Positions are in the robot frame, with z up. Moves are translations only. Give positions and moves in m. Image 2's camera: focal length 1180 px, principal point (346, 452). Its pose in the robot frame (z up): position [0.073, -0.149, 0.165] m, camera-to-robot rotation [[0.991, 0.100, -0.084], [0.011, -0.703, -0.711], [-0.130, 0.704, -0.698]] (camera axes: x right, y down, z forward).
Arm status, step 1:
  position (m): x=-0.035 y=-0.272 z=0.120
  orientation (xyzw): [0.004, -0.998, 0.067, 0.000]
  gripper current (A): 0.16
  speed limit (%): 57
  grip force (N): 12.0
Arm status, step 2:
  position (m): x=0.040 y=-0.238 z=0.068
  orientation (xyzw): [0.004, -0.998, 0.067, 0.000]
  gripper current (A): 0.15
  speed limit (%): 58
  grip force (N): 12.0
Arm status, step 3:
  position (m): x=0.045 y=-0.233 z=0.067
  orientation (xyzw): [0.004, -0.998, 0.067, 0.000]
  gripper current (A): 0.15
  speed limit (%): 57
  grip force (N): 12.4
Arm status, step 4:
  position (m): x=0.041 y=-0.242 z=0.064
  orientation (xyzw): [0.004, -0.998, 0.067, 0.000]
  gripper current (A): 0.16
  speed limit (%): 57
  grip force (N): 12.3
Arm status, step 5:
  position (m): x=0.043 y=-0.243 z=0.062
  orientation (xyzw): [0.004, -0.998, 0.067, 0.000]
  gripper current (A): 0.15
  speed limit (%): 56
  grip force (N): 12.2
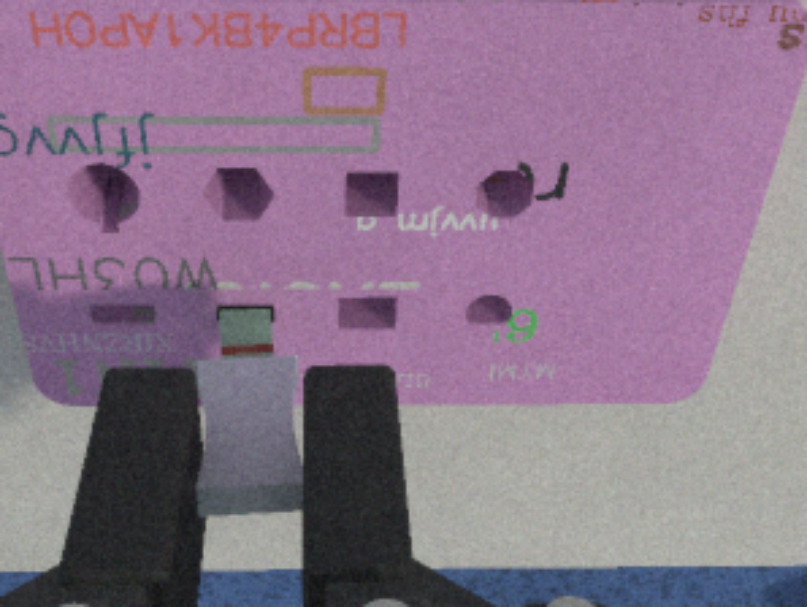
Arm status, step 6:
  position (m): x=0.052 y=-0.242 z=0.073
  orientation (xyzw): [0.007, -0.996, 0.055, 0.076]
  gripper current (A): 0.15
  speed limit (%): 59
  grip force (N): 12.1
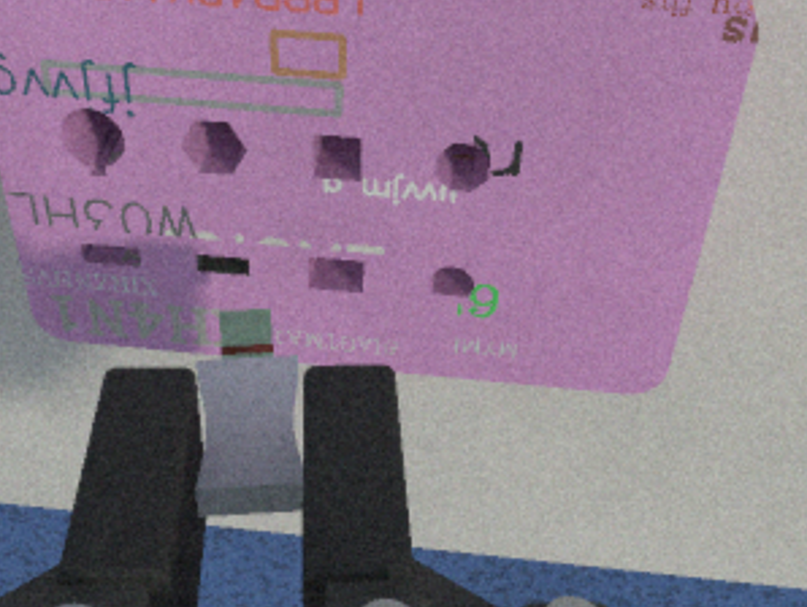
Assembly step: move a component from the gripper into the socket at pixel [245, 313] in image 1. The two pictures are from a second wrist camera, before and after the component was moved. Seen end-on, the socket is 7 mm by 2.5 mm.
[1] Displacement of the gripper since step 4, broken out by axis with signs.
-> x=0.011 y=0.000 z=0.009
